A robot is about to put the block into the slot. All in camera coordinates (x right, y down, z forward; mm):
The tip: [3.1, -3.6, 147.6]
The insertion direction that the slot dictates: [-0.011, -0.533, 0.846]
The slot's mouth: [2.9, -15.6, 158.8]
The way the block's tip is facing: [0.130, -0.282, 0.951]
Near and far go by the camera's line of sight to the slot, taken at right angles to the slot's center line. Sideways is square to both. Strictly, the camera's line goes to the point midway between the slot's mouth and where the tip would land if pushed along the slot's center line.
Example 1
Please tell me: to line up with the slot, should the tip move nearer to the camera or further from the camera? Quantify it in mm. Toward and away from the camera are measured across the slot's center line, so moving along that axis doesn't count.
nearer, 4.2 mm
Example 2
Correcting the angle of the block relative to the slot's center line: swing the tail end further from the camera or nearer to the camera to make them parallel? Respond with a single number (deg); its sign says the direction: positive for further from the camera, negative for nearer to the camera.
16
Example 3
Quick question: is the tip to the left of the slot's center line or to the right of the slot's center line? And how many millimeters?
left, 0.3 mm
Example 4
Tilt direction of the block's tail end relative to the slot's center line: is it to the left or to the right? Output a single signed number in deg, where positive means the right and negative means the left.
-7
